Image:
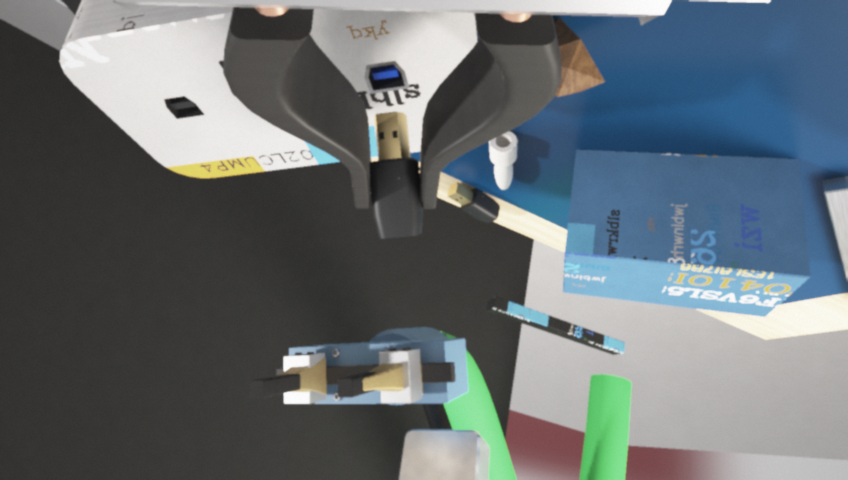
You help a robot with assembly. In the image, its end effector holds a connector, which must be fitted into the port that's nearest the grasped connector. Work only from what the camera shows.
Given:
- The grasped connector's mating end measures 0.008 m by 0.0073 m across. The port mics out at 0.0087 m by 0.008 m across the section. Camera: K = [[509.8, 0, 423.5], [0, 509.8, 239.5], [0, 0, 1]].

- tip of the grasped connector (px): (389, 114)
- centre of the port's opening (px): (385, 77)
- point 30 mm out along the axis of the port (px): (384, 173)
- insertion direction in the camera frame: [-0.03, -0.89, 0.46]
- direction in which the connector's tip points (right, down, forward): [-0.09, -0.99, -0.08]
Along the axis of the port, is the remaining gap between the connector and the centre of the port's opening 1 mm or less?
no
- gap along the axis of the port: 7.9 mm
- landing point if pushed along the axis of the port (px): (389, 91)
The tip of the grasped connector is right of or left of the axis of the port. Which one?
right
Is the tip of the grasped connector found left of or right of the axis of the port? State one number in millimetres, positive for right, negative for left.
1.1
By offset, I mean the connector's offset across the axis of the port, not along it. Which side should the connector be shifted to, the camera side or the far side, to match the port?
The camera side, 5.1 mm.
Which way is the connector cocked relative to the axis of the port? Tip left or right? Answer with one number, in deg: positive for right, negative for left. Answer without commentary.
-6
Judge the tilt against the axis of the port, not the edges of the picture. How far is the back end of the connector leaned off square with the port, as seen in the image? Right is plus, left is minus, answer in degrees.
6°
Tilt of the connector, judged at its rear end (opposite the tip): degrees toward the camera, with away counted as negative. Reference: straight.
-32°
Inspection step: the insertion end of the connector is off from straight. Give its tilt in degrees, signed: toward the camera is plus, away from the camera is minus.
32°
